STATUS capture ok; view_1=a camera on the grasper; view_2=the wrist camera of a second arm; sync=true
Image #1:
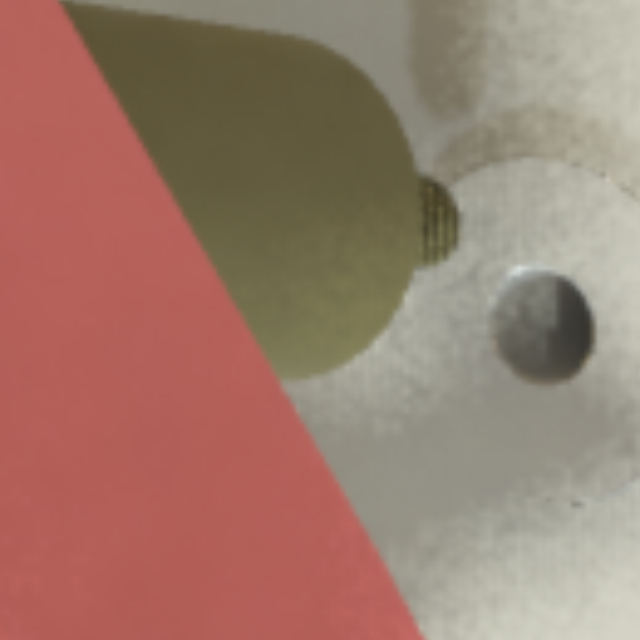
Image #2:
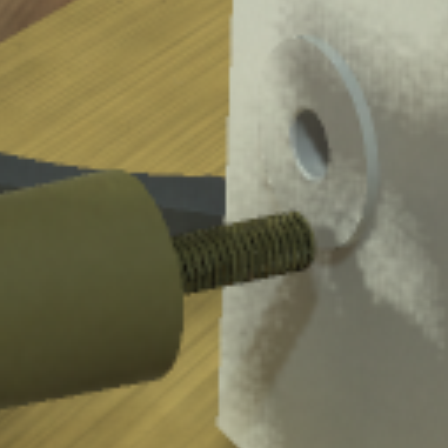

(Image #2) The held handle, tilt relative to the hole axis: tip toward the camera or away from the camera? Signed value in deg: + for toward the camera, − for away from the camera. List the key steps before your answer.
Tip at (300, 240)
20 mm back along its center line: (118, 278)
If it were straight, that would be at (117, 285)
The difference has a component of 3.2 px toward the camera
At about 4.19 px/mm, that's 3.2 / 4.19 = 0.8 mm
Its back end leans asin(0.8 / 20) = 2° that way, so its tip points away from the camera
Final answer: -2
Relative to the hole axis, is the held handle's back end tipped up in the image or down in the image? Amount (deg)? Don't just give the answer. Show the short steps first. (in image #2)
Tip at (300, 240)
20 mm back along its center line: (118, 278)
If it were straight, that would be at (117, 285)
The difference has a component of 7.0 px up in the image
At about 10.8 px/mm, that's 7.0 / 10.8 = 0.6 mm
Its back end leans asin(0.6 / 20) = 2° that way, so its tip points down in the image
Final answer: up, 2 deg
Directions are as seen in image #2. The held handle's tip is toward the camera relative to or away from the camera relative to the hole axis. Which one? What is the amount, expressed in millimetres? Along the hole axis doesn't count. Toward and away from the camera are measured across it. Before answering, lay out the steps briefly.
Image #2: tip at (300, 240), hole at (309, 144)
Image #1: tip at (422, 221), hole at (540, 324)
Let g be the gap along the axis, d the offset away from image #2's camera, and s the offset downward in image #2
s ≈ 8.8 mm
In image #2 it looks 2.8 mm out along the axis: 0.87 g + 0.49 d - 0.01 s = 2.8
In image #1 it looks -5.1 mm across the axis (down is positive): -0.91 d - 0.42 s = -5.1
Solving: g = 2.5 mm, d = 1.5 mm
Final answer: away, 1.5 mm
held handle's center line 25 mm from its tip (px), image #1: (212, 194)
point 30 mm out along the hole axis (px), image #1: (284, 277)
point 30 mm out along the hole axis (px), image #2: (25, 208)
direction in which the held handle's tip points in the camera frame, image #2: [0.85, -0.23, 0.47]
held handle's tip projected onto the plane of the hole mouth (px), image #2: (321, 234)
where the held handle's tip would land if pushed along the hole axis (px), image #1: (440, 226)
